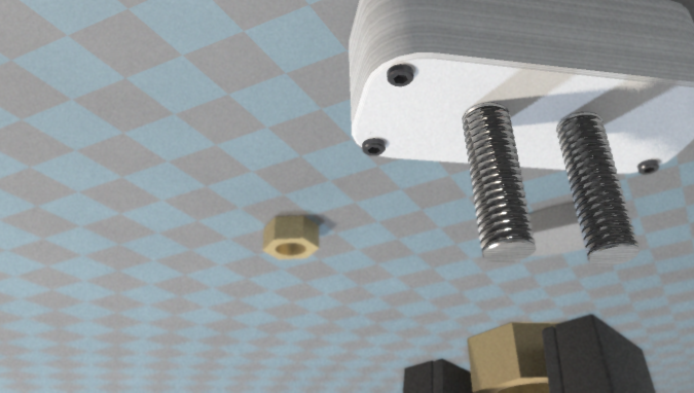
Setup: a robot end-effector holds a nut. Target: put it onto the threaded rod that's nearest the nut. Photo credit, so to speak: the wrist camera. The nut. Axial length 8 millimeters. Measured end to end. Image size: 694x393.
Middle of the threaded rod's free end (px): (509, 253)
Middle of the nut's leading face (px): (519, 337)
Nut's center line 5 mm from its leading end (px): (524, 368)
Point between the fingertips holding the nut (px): (519, 359)
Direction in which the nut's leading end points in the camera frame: [-0.07, -0.83, 0.55]
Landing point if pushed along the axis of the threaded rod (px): (505, 251)
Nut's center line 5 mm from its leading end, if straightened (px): (524, 368)
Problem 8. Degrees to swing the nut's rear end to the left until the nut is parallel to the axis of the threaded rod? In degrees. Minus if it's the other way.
0
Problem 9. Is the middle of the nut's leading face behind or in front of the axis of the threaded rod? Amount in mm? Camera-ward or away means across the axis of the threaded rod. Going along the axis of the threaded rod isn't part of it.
In front, 0.9 mm
